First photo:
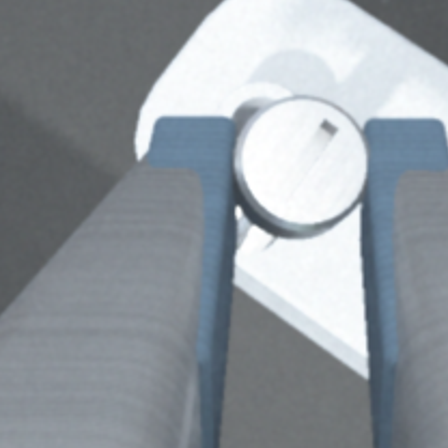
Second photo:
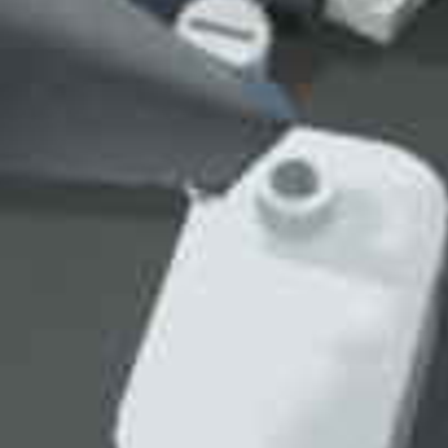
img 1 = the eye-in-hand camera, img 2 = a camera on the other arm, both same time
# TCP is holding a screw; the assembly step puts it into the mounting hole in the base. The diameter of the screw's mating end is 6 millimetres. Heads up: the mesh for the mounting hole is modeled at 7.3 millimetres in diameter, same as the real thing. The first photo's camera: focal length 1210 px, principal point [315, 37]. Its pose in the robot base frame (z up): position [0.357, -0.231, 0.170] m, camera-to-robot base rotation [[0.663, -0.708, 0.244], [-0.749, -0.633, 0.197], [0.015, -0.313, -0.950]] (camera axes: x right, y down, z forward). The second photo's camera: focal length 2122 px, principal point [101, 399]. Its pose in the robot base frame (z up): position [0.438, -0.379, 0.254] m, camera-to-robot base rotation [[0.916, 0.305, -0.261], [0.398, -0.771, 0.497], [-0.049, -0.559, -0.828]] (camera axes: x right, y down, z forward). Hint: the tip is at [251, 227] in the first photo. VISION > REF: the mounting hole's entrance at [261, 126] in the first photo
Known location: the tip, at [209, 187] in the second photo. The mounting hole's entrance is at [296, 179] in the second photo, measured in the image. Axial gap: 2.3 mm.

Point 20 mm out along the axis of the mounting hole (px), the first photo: [255, 77]
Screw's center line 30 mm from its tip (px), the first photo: [294, 173]
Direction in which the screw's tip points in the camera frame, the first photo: [-0.17, 0.30, 0.94]
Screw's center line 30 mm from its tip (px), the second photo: [219, 57]
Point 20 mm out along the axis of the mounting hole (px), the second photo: [300, 76]
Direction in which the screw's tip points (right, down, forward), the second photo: [0.01, 0.43, 0.90]
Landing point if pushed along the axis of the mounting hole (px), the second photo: [209, 198]
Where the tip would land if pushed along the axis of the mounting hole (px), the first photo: [252, 230]
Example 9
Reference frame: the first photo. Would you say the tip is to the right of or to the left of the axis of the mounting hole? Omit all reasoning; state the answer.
Left
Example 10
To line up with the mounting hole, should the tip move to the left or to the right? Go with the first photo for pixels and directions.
Right
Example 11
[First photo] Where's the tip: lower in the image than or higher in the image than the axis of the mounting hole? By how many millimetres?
Lower, 12 mm
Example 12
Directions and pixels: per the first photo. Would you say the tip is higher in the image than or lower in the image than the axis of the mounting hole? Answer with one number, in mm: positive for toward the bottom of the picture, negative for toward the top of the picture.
+12
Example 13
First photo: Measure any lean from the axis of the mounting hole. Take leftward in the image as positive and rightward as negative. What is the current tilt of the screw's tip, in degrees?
9°
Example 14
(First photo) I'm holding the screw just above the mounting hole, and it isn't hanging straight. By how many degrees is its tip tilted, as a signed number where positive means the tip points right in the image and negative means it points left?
-9°
